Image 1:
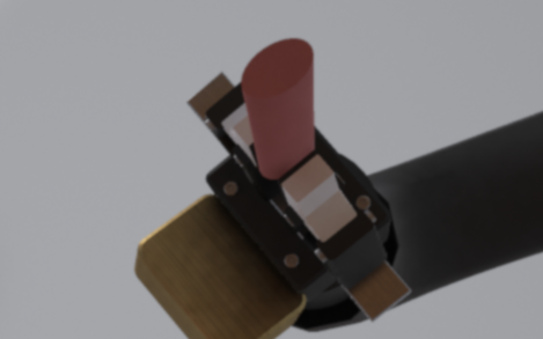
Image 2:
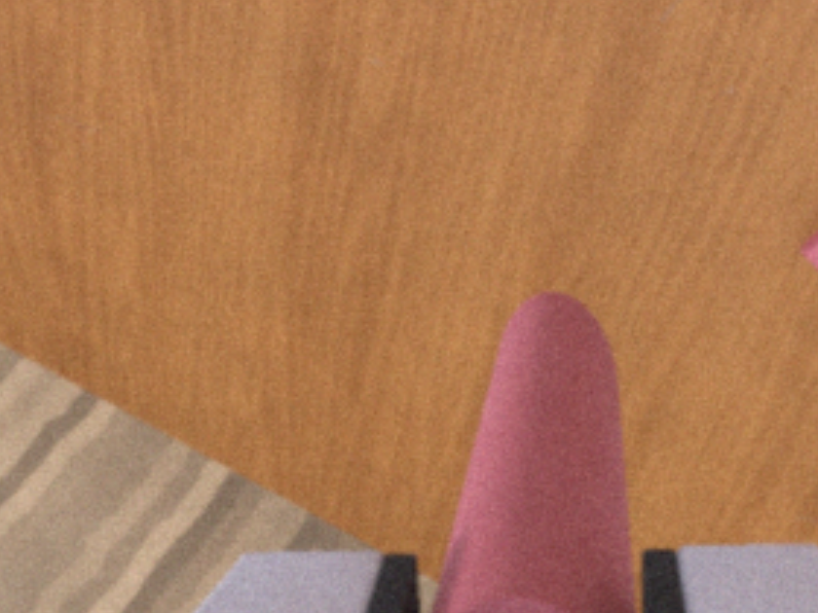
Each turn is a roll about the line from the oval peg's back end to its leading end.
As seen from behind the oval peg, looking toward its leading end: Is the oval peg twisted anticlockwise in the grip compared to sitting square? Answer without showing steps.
Yes
